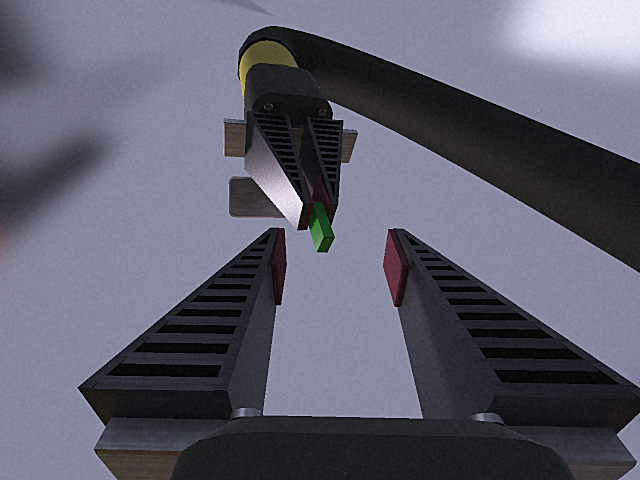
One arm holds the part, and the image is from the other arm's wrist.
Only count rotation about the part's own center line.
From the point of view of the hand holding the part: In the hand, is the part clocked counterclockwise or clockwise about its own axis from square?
Counterclockwise

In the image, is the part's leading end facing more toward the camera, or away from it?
Toward

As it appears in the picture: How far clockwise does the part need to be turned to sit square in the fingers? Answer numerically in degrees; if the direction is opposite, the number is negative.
-7
